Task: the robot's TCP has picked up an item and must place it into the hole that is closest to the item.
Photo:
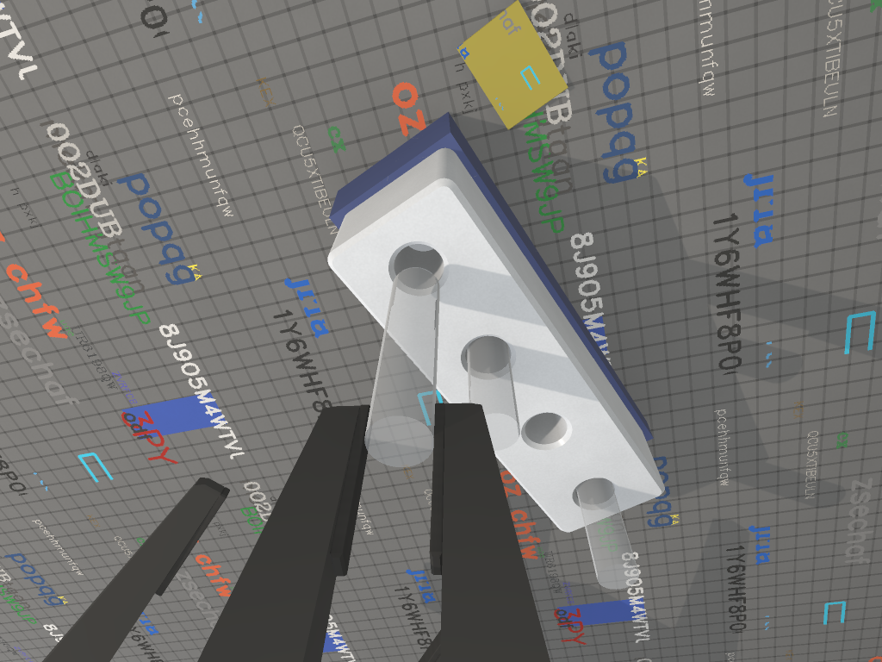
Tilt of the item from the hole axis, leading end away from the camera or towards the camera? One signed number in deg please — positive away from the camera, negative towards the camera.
0

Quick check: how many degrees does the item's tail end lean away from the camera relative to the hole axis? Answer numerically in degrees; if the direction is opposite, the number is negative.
0

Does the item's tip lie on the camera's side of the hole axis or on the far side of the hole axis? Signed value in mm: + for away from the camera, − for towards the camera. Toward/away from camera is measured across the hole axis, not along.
+2.7

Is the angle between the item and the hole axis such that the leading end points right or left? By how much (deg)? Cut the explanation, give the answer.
0 deg

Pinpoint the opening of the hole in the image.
[418, 269]

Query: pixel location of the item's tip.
[416, 287]

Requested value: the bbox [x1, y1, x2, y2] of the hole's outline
[393, 246, 444, 291]

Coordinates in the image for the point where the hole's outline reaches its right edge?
[443, 272]

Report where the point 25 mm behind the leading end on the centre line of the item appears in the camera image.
[411, 333]

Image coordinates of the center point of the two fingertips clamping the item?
[403, 412]

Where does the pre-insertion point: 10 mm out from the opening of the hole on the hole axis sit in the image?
[417, 285]

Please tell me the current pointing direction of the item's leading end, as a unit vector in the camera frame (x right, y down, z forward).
[0.02, -0.54, 0.84]

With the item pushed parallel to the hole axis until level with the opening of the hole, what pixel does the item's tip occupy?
[417, 277]
